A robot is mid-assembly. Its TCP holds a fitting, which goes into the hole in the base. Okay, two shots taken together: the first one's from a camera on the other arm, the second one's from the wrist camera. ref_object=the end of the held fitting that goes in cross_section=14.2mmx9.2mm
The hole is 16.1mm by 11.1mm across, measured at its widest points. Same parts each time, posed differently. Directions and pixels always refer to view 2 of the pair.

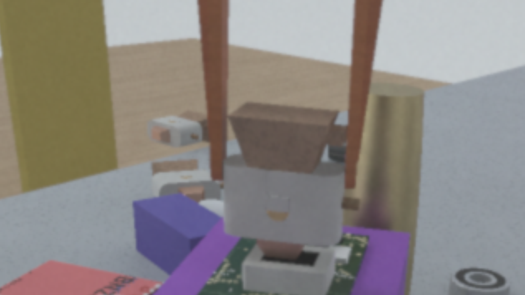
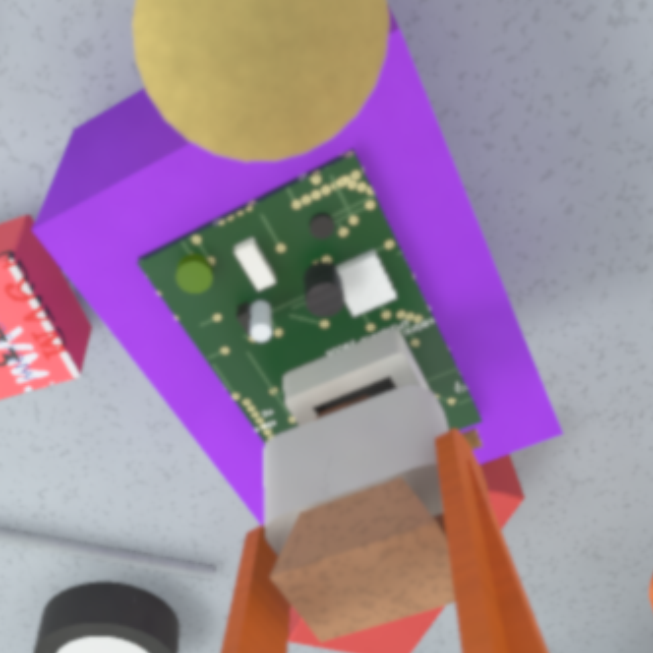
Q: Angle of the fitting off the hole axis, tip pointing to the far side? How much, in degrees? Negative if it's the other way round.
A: 0

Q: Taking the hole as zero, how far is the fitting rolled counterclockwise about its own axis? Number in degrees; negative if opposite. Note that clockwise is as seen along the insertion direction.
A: -1

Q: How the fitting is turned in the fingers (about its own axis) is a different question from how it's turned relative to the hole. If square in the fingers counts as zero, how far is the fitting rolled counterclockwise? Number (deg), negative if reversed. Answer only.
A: -9

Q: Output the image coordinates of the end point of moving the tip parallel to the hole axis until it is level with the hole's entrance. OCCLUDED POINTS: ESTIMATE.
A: (349, 414)

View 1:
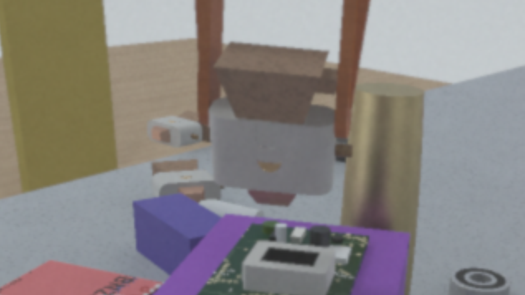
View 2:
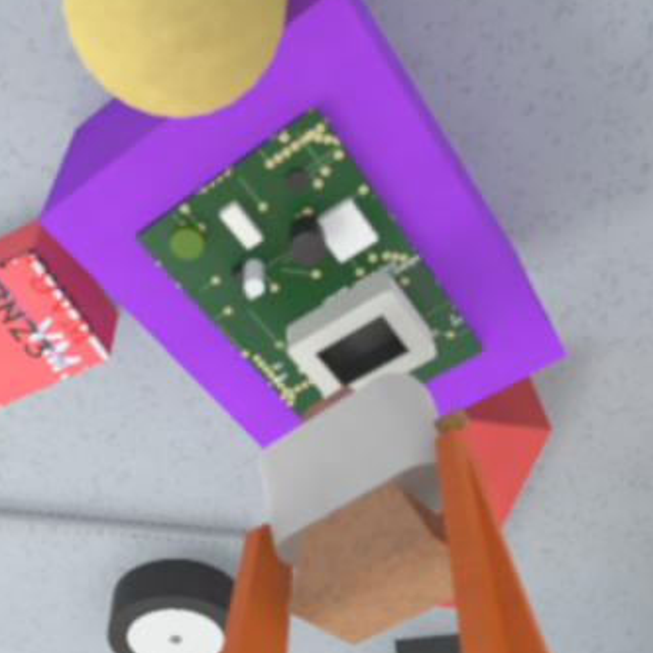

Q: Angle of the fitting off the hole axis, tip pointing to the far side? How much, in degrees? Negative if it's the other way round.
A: -9

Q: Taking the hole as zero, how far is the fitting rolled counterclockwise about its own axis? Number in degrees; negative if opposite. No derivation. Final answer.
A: 4

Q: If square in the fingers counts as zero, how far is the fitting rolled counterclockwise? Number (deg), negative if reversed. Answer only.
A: 3

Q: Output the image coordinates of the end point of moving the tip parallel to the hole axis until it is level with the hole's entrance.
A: (328, 356)

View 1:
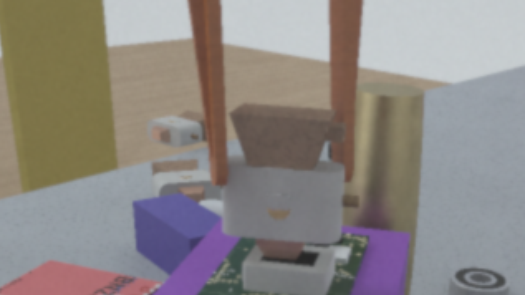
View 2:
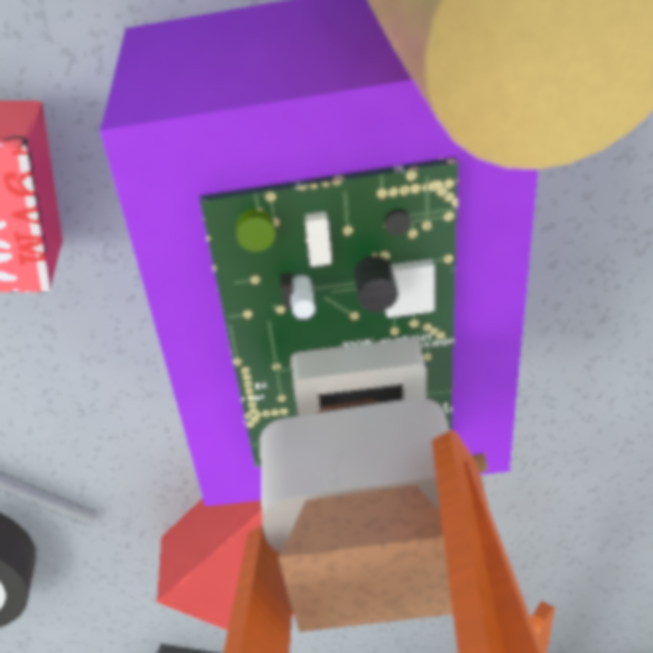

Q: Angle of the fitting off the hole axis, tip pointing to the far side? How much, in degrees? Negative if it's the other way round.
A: 3

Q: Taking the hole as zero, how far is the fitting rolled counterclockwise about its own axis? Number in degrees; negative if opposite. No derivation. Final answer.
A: 3

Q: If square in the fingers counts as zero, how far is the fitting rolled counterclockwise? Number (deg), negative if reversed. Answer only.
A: -25

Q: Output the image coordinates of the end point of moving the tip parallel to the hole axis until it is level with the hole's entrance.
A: (349, 413)
